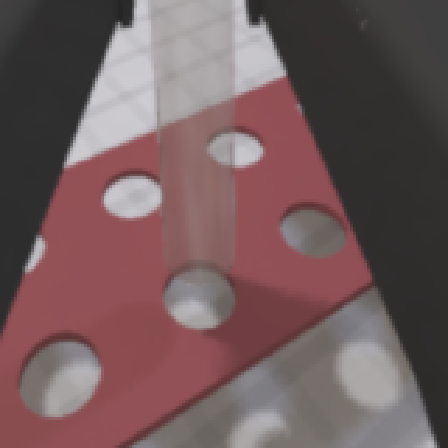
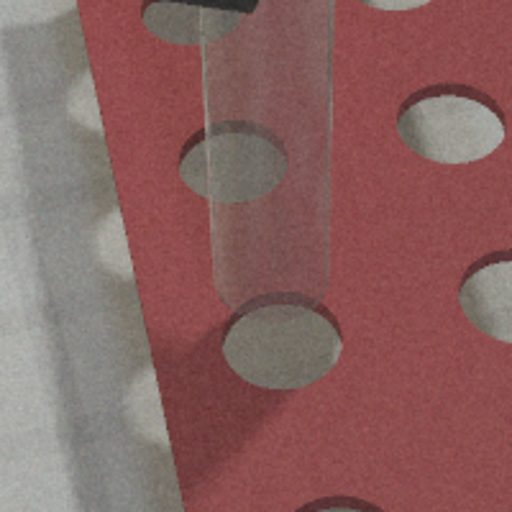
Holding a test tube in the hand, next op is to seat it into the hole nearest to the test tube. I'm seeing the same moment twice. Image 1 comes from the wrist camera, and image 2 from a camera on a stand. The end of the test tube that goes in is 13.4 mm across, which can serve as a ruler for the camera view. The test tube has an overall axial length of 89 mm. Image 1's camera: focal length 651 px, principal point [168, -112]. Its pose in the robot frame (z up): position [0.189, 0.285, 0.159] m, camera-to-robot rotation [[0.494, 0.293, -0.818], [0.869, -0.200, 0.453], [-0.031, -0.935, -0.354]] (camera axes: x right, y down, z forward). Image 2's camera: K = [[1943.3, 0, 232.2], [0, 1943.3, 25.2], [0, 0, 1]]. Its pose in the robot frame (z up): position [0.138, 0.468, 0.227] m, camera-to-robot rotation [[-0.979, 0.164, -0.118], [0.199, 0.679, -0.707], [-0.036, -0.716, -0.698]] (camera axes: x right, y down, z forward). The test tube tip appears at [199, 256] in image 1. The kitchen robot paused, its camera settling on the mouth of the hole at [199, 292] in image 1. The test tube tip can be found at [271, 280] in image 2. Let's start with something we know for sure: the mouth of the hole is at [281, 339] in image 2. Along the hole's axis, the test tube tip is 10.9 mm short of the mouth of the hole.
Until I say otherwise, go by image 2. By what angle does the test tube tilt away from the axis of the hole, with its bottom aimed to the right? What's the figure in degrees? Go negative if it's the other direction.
-1
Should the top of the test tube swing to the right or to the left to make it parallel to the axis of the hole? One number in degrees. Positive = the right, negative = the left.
-1
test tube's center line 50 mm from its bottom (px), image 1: [192, 27]
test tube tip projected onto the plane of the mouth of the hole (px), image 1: [200, 297]
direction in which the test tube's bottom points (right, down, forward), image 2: [0.02, 0.72, 0.69]
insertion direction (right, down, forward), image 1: [0.03, 0.93, 0.35]
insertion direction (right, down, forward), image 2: [0.04, 0.72, 0.70]
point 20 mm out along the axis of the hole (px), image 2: [278, 230]
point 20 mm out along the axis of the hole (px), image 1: [198, 215]
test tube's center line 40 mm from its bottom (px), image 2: [267, 28]
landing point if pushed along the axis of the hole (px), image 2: [273, 337]
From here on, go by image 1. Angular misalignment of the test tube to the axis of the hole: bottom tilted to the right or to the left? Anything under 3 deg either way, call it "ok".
ok
